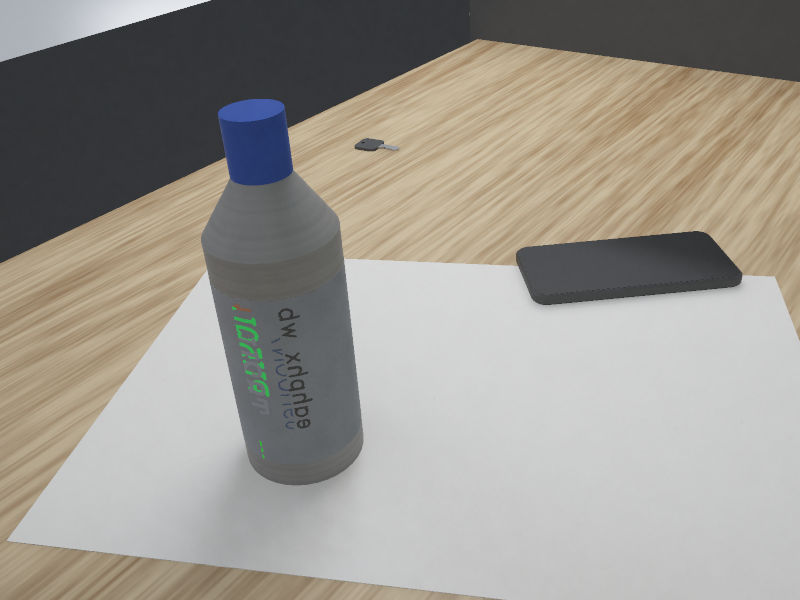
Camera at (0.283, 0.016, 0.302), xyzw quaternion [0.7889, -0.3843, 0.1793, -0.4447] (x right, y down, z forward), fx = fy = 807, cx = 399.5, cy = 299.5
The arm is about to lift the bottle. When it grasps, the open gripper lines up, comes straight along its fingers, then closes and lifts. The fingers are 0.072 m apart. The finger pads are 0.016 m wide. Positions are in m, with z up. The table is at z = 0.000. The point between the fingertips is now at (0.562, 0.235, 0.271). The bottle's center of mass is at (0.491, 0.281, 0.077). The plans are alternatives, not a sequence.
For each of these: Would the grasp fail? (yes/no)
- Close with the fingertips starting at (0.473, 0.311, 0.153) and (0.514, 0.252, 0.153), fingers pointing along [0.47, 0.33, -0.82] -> no
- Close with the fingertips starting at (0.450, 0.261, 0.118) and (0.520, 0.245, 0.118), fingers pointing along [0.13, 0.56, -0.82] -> yes
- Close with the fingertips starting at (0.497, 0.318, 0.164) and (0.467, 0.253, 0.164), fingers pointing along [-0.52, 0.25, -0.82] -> no
